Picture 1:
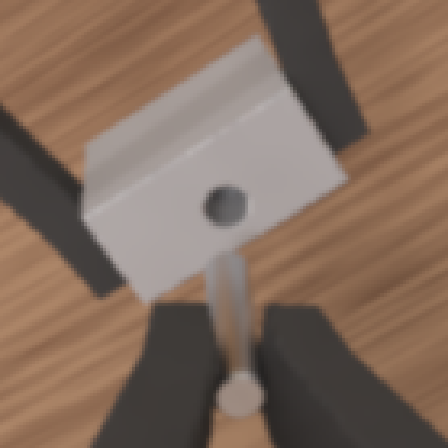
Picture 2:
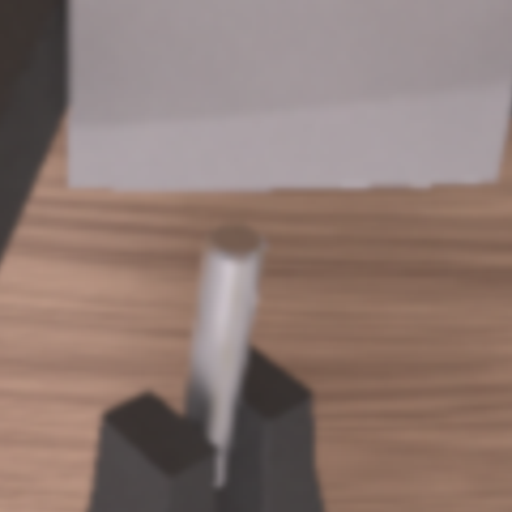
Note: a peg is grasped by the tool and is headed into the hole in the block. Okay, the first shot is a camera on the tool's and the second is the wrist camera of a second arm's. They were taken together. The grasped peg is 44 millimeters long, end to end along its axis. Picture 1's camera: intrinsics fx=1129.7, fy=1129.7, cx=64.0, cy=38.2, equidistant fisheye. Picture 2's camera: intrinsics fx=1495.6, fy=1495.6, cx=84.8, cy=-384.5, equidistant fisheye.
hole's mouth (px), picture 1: (226, 207)
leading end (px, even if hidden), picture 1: (227, 270)
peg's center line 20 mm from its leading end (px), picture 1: (232, 321)
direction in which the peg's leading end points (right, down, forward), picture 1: [0.09, -0.21, 0.97]
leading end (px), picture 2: (235, 238)
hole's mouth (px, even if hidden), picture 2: (281, 118)
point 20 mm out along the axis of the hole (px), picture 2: (267, 248)
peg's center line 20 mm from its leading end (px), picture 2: (218, 354)
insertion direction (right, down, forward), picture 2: [0.02, -0.96, -0.29]
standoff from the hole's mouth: 20 mm
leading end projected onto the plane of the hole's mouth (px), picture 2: (247, 107)
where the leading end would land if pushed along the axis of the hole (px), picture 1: (216, 226)
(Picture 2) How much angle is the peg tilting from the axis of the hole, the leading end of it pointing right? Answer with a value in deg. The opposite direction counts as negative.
2
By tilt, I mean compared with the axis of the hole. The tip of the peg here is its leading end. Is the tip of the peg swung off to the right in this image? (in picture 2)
Yes.
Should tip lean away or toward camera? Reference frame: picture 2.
toward
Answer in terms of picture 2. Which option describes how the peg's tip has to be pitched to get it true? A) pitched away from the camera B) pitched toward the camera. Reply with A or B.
B
